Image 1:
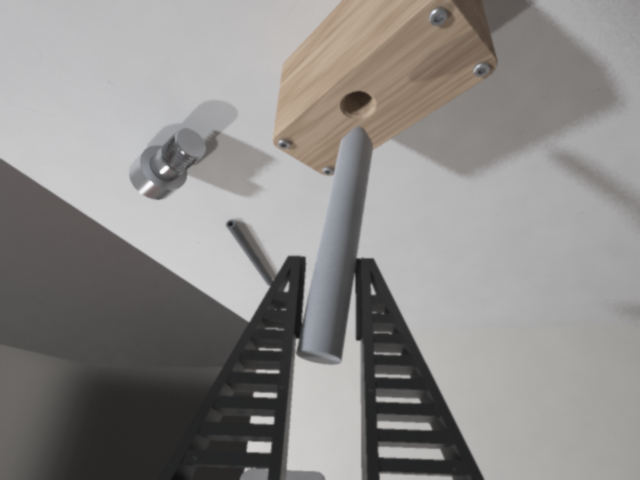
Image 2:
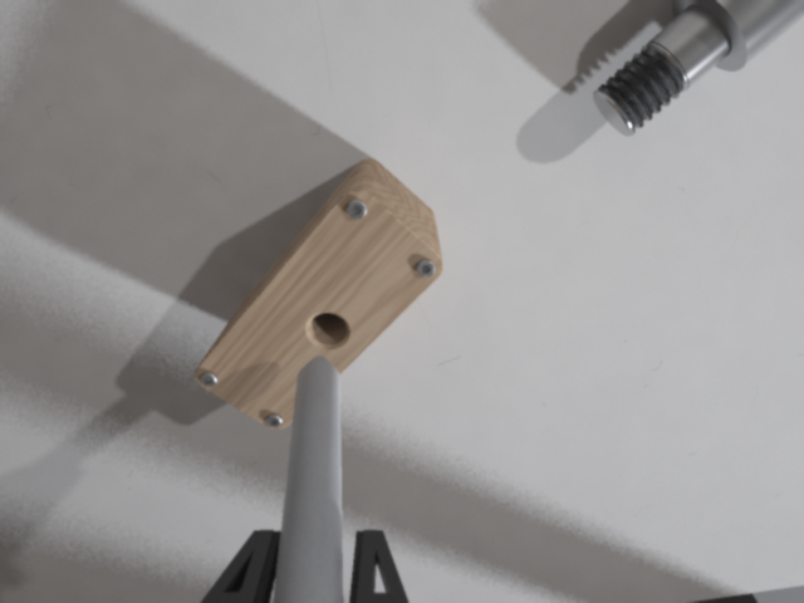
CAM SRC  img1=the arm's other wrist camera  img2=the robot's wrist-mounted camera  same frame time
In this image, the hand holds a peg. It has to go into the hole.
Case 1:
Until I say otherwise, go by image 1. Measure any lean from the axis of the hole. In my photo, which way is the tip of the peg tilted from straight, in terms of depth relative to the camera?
Away from the camera
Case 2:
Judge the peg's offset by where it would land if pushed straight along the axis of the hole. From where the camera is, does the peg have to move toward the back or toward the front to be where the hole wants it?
back
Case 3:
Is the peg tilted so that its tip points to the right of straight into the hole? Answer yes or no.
yes
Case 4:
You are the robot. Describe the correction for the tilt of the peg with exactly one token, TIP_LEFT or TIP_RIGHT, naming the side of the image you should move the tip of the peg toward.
TIP_LEFT
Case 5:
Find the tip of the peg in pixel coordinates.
(359, 132)
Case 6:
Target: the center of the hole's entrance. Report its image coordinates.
(358, 105)
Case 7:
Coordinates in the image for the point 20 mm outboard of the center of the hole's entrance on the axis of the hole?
(358, 144)
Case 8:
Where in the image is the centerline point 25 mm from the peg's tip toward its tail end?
(350, 183)
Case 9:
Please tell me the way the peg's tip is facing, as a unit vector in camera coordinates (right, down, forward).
[0.17, -0.84, 0.51]
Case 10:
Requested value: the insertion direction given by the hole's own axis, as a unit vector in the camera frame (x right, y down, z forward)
[0.04, -0.89, 0.46]
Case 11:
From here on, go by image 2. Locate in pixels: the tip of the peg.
(319, 363)
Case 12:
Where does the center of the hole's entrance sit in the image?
(327, 330)
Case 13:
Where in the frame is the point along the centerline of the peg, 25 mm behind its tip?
(316, 423)
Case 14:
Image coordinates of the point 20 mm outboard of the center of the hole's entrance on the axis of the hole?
(317, 365)
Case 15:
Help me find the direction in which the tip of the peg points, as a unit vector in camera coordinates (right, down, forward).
[-0.13, -0.51, 0.85]
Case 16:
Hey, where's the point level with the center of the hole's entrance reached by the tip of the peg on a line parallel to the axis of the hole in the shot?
(327, 335)
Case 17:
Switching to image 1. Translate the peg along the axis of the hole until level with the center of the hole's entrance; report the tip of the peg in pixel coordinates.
(359, 101)
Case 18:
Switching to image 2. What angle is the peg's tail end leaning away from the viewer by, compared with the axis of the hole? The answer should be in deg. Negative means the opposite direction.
1
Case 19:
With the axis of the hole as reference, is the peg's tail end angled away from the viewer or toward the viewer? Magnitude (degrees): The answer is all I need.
1° away
